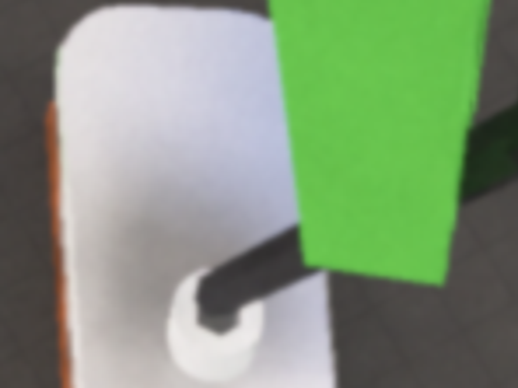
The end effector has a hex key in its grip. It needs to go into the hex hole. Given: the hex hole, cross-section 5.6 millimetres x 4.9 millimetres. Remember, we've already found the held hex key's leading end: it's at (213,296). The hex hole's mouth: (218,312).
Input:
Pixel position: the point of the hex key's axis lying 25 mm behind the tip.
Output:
(319,242)
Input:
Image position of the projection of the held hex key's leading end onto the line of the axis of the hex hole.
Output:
(221,296)
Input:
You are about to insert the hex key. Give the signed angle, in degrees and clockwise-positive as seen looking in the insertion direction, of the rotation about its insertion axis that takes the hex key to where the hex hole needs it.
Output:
-15°
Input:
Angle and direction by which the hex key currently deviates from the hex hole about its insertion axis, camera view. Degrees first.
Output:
15° clockwise
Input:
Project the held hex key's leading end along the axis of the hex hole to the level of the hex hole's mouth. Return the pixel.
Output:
(210,311)
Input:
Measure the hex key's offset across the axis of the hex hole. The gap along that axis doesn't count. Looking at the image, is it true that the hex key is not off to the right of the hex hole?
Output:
Yes
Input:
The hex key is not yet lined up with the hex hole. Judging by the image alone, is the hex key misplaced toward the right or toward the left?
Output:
Toward the left
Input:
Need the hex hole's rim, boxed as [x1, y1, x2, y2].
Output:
[194, 288, 242, 336]
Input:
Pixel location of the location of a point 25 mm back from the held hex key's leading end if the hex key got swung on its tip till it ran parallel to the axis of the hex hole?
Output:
(241,165)
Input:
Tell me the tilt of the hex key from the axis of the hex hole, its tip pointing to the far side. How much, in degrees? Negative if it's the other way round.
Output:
10
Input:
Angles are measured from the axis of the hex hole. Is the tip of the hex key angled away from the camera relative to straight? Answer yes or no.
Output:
yes
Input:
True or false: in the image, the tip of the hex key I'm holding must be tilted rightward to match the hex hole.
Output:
True
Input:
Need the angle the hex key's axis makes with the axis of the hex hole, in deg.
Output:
21
